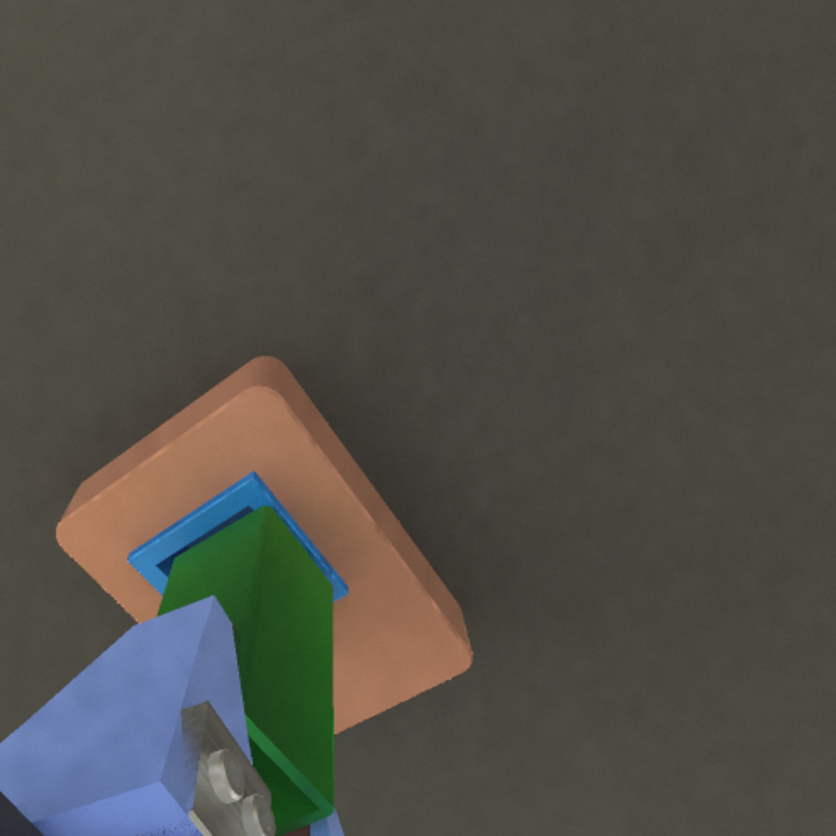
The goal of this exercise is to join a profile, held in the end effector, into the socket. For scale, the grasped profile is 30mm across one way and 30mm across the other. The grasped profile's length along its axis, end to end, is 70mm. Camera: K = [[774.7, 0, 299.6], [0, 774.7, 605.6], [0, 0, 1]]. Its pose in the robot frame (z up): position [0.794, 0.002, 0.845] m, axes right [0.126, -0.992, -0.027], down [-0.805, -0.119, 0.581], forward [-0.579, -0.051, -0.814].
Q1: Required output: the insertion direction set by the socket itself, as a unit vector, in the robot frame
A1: [0.00, 0.00, -1.00]

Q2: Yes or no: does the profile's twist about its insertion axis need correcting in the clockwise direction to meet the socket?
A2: No

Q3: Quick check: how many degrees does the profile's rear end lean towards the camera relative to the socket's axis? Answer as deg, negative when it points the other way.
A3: 0

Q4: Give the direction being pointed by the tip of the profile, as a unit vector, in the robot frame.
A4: [0.00, -0.01, -1.00]

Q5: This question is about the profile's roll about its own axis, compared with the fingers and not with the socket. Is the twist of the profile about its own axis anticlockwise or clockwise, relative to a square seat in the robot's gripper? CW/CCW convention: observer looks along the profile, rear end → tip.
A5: anticlockwise

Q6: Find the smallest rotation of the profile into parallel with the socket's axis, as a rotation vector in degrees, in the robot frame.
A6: [0, 0, 0]

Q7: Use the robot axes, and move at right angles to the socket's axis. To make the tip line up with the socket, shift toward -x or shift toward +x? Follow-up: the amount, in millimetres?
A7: 4.2 mm -x

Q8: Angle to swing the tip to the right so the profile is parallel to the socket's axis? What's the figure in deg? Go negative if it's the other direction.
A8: 0

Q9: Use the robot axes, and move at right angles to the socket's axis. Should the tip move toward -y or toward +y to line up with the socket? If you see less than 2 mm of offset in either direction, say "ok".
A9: +y

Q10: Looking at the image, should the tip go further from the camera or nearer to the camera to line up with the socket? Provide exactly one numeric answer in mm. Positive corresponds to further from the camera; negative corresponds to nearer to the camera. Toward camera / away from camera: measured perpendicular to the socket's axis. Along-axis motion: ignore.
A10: 4.4

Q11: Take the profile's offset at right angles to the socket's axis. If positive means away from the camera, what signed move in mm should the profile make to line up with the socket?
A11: +4.4 mm
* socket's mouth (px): (238, 577)
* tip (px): (254, 575)
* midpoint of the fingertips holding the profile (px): (235, 700)
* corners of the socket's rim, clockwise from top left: (155, 565), (249, 505), (320, 590), (229, 642)
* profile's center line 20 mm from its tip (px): (246, 623)
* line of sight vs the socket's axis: 34°
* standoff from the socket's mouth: 4.5 mm
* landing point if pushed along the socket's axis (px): (255, 566)
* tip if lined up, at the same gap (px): (236, 587)
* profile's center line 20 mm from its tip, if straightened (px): (247, 623)
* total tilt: 0°
